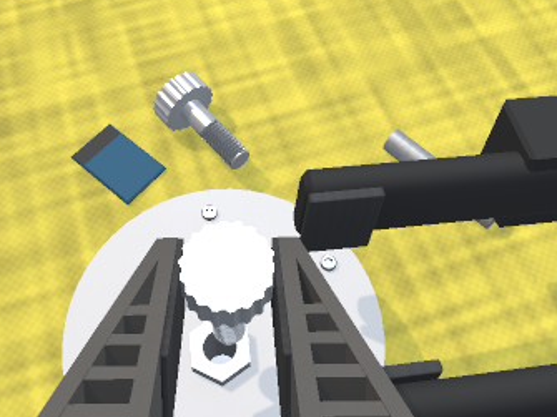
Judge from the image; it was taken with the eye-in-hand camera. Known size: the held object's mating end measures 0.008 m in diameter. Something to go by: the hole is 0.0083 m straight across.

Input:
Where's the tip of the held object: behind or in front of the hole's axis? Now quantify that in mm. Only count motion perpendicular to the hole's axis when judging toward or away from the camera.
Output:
0 mm

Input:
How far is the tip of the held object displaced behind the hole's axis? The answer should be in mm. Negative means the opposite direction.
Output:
0

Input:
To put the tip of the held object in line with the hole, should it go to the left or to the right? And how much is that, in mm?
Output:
3 mm left

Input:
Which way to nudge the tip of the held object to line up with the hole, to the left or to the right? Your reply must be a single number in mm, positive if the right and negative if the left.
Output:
-3

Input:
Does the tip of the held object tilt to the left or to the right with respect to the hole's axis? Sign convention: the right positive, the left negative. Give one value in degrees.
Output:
-1
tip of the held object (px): x=228, y=328
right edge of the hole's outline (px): x=236, y=345
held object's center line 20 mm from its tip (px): x=227, y=293
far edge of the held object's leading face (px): x=227, y=311
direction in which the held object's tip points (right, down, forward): [0.00, 0.64, 0.77]
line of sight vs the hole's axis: 19 deg
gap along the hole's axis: 13 mm
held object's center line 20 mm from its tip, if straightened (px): x=226, y=293
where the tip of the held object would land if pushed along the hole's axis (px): x=230, y=347
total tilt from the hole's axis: 1 deg
